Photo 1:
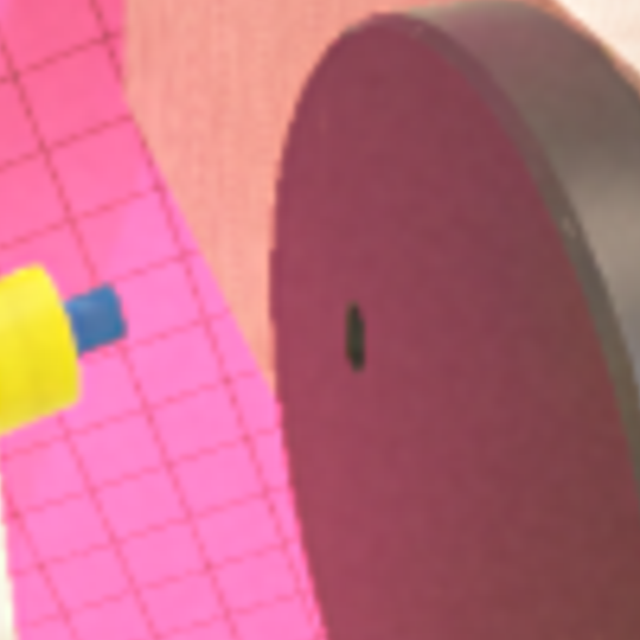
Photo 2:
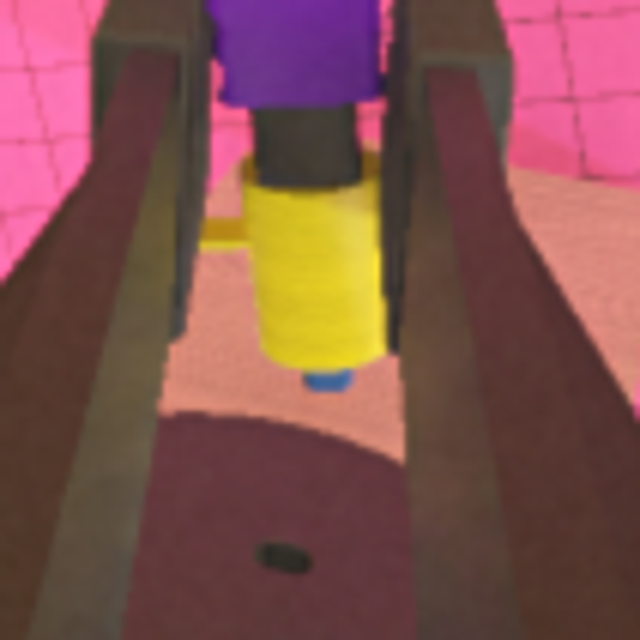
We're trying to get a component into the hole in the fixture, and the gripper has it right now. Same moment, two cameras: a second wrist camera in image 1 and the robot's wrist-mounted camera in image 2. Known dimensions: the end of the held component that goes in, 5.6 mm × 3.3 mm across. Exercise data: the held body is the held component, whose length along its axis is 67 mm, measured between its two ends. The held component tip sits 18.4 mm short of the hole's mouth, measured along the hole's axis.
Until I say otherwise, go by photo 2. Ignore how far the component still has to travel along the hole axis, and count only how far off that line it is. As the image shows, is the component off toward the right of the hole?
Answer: Yes

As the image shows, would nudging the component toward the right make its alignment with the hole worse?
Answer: Yes

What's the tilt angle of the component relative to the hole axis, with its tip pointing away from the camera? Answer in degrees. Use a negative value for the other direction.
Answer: 19

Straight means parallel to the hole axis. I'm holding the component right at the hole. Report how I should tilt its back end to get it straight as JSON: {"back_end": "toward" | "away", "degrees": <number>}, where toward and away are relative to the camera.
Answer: {"back_end": "away", "degrees": 19}

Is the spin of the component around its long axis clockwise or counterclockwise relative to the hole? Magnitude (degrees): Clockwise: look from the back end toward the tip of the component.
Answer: Unclear from this view: probably between 6° clockwise and 32° counterclockwise. A closer look or another angle would help.

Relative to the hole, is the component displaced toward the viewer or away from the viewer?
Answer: Away from the viewer

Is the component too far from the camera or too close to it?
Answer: Too far from the camera, by 5.3 mm.

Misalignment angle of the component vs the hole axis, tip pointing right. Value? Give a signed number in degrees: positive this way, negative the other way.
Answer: 6

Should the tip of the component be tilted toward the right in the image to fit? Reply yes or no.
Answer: no

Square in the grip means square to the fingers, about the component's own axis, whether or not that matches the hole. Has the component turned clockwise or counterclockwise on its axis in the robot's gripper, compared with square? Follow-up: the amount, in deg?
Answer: Unclear from this view: somewhere between 5° clockwise and 33° counterclockwise. A closer look or another angle would help.

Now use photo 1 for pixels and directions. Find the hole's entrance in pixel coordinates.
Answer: [355, 338]

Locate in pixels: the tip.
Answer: [116, 310]

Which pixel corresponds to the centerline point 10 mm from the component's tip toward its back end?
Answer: [15, 351]

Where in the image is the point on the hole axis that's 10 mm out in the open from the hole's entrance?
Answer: [233, 354]

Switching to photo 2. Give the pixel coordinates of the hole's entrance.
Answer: [283, 557]

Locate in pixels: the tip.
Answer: [328, 379]

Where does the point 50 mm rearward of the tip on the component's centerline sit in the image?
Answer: [295, 9]

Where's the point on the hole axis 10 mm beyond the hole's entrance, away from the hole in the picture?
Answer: [289, 477]

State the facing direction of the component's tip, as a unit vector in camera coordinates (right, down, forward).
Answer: [0.07, 0.81, 0.59]

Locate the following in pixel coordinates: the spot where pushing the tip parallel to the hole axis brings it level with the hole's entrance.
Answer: [316, 525]

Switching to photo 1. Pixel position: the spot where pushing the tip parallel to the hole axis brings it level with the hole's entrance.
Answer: [332, 280]
